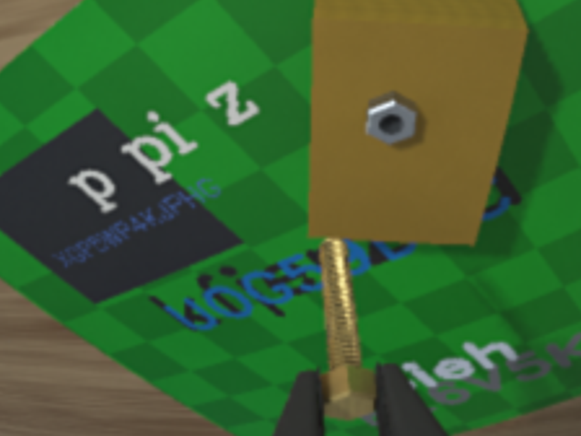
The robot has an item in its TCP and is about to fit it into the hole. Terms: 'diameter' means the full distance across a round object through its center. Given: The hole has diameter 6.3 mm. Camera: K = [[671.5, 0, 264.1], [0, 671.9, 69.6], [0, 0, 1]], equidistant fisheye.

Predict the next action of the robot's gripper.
Swing the item's tail end 7° left, pivoting on its tip. Shift the item 12.5 mm right and 5.1 mm to the near side. Then push it straight in.

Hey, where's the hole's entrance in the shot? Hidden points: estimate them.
(391, 124)

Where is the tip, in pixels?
(333, 246)

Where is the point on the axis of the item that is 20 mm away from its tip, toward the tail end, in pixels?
(341, 323)

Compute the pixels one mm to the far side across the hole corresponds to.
3.2

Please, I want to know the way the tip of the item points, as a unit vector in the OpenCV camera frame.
[0.00, -0.54, 0.84]

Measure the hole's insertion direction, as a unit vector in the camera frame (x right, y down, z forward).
[0.13, -0.57, 0.81]

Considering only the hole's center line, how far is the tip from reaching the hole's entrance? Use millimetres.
34.1 mm

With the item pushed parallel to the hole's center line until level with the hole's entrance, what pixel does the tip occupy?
(340, 140)
